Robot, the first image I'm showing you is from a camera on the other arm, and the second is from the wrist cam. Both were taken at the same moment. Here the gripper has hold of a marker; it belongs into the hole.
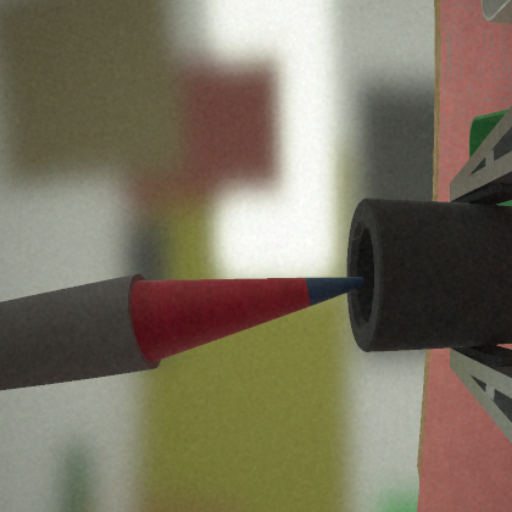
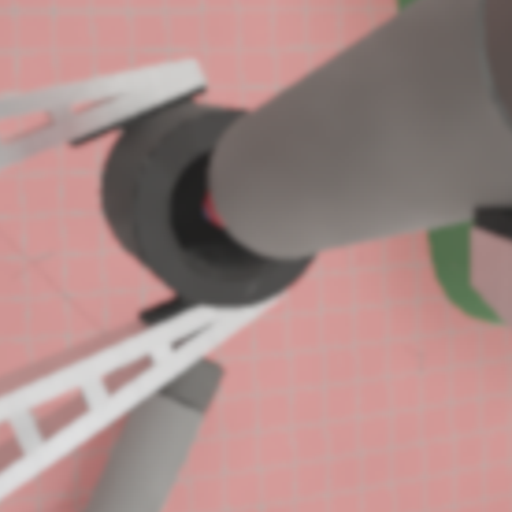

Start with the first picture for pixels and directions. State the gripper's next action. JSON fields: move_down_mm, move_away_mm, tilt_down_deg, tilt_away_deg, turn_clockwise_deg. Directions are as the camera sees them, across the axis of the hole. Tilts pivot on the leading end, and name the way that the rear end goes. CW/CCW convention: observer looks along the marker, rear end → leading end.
{"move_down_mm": -1.1, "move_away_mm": 3.0, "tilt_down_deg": -10, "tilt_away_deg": -4, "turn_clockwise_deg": 0}
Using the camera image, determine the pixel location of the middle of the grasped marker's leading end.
(362, 281)
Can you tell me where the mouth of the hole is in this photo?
(360, 275)
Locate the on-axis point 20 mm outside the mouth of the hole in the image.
(240, 274)
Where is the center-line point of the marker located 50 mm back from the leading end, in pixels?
(76, 333)
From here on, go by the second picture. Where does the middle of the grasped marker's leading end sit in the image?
(209, 212)
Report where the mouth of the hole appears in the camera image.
(233, 210)
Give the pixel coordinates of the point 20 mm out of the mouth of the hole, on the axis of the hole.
(274, 229)
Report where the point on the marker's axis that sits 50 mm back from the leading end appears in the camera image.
(325, 164)
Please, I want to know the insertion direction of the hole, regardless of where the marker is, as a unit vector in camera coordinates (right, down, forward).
[-0.20, 0.03, 0.98]
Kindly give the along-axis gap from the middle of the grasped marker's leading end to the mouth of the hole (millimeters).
0.3 mm
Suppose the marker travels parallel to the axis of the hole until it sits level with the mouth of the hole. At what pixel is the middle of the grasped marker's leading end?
(209, 211)
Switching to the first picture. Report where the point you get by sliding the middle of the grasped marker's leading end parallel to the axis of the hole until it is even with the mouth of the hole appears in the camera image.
(364, 281)
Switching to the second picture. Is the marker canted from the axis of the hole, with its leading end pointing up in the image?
no
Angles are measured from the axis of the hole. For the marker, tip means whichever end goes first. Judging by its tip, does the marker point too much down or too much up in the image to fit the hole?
down
